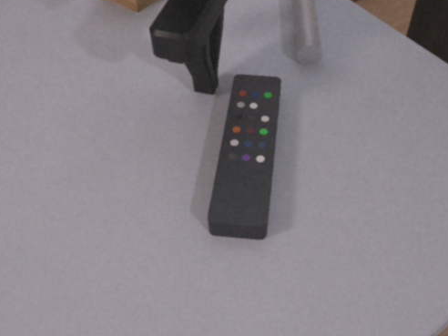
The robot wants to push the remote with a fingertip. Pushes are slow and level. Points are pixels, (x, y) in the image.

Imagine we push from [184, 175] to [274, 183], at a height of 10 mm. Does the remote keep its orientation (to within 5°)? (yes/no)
no
